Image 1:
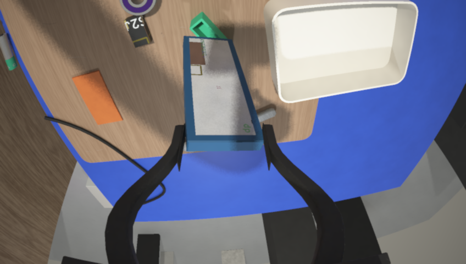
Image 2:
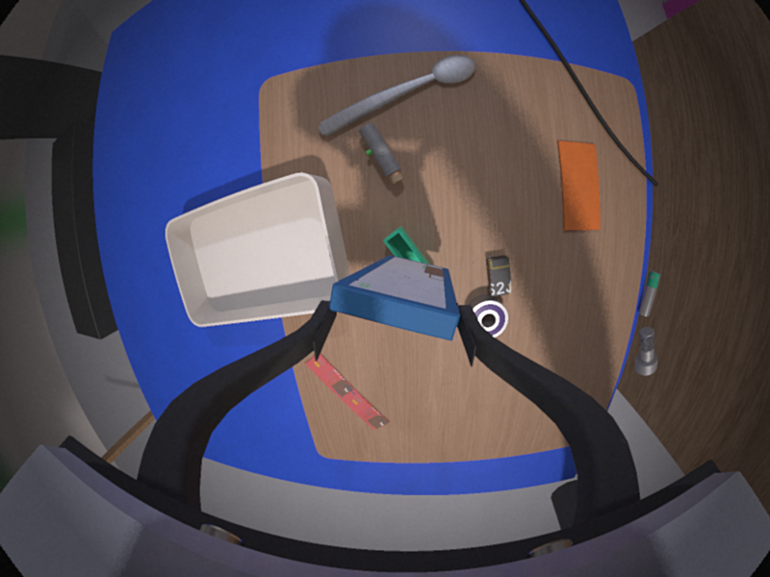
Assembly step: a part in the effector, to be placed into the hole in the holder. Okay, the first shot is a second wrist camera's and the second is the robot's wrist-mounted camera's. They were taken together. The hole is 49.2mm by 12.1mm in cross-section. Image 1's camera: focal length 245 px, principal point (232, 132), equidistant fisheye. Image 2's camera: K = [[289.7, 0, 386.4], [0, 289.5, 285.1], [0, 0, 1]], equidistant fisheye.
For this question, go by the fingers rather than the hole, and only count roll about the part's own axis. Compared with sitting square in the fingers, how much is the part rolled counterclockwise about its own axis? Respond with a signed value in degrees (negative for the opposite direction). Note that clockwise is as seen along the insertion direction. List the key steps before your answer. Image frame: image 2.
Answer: Across its tip, its midline runs from (389, 261) to (445, 274)
Square in the fingers, that would run from (389, 266) to (446, 269)
So it's rolled about 10° clockwise
Answer: -10
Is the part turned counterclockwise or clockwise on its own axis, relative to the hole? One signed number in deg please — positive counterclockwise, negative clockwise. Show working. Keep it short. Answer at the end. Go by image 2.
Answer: Across its tip, its midline runs from (389, 261) to (445, 274)
Matched to the hole, that would run from (400, 244) to (434, 291)
So it's rolled about 42° counterclockwise
Answer: 42
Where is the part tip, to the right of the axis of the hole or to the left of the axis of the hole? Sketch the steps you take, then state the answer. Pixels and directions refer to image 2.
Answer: Tip at (417, 267), hole at (411, 261)
Gap along the axis ≈ 6.5 mm
Pushed straight in, it lands at (417, 266)
Its miss has a component of 6.8 px right
Scale that way ≈ 1.24 px/mm
Offset = 6.8 / 1.24 = 5.5 mm
Answer: Right
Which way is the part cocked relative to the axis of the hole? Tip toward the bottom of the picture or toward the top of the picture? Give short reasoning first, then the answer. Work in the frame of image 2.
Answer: Tip at (417, 267)
50 mm back along its center line: (411, 278)
If it were straight, that would be at (417, 286)
The difference has a component of 7.6 px toward the top of the picture
At about 1.56 px/mm, that's 7.6 / 1.56 = 4.9 mm
Its tail end leans asin(4.9 / 50) = 6° that way, so its tip points toward the bottom of the picture
Answer: Down
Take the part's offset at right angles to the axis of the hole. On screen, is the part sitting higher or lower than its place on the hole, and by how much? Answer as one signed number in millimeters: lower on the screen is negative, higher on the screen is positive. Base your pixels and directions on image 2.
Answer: -3.8 mm
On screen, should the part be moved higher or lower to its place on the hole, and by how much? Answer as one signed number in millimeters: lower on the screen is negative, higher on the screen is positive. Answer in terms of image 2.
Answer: +3.8 mm
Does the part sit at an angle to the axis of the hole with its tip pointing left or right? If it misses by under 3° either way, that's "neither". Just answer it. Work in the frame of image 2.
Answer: Right
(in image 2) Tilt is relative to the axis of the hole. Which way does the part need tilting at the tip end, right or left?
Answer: Left
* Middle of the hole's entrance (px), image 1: (213, 42)
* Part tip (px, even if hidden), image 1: (207, 41)
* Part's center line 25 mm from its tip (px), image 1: (209, 54)
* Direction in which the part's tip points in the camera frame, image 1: [-0.16, -0.76, 0.63]
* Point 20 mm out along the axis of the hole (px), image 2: (410, 266)
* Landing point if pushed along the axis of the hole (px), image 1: (207, 38)
